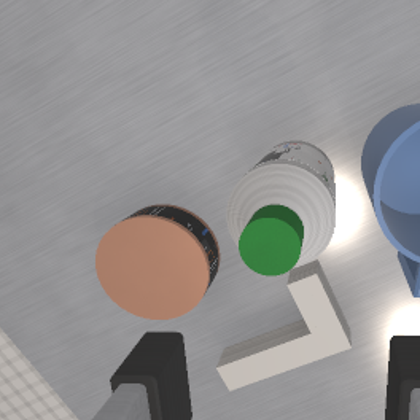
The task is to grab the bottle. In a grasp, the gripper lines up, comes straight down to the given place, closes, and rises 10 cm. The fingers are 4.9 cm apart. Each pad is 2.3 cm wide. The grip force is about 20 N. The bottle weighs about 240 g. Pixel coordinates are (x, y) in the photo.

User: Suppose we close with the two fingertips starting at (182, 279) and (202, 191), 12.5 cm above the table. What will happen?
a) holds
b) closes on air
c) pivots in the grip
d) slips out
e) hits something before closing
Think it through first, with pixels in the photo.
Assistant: Way in: clear.
Between the pads: nothing. They close 1.4 cm to the side of it.
Answer: b
